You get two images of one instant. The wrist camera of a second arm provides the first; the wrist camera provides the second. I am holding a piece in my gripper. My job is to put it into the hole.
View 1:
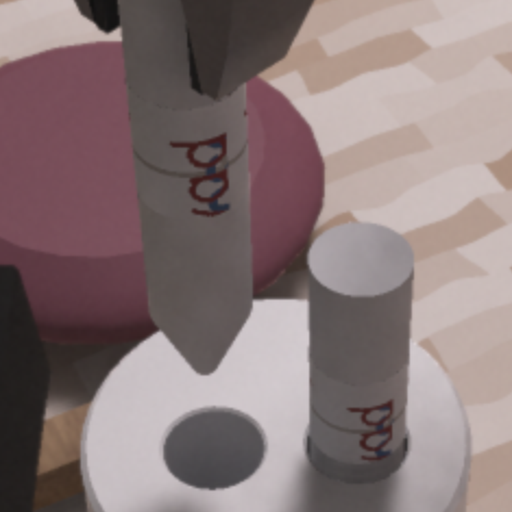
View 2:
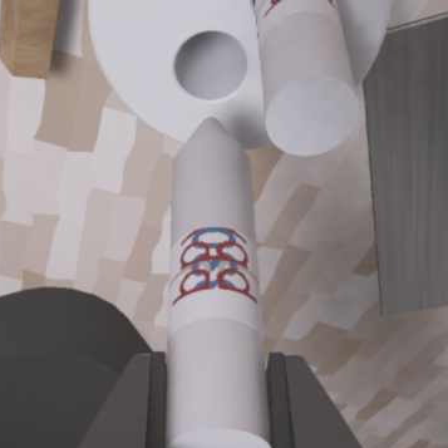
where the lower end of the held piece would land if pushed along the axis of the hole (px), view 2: (209, 69)
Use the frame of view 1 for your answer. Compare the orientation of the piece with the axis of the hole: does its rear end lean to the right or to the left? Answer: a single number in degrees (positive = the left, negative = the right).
0
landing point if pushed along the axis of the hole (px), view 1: (211, 447)
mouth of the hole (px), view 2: (210, 68)
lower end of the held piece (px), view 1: (205, 366)
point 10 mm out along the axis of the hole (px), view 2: (211, 95)
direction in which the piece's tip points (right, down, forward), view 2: [0.02, -0.84, 0.55]
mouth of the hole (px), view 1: (213, 447)
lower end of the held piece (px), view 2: (210, 125)
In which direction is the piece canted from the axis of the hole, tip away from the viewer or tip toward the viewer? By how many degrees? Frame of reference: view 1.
0°
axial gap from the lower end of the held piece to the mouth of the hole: 20.1 mm
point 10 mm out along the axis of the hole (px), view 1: (210, 408)
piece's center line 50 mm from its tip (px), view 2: (214, 309)
